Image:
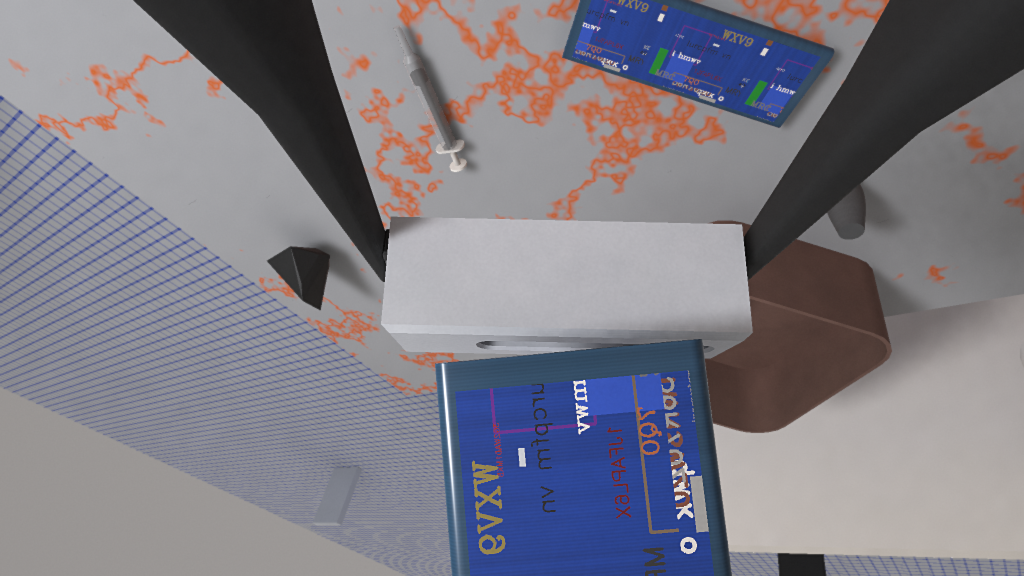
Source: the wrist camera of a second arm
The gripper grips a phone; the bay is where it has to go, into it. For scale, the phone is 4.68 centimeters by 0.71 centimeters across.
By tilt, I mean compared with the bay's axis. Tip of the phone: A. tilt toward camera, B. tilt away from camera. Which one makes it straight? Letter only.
B

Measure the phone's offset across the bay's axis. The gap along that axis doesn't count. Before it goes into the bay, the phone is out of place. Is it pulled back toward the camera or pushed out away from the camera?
Pulled back

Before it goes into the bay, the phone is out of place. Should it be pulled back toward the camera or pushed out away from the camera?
Pushed out

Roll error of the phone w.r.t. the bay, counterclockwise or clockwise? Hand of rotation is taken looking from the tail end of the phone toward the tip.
Counterclockwise

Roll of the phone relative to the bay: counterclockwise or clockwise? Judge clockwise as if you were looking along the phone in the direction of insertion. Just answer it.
Counterclockwise

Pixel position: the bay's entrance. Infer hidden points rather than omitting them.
[594, 347]

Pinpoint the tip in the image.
[567, 351]

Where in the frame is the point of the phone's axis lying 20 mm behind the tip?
[578, 467]

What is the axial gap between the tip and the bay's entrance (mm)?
4.4

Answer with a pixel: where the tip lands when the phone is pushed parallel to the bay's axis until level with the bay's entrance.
[566, 326]
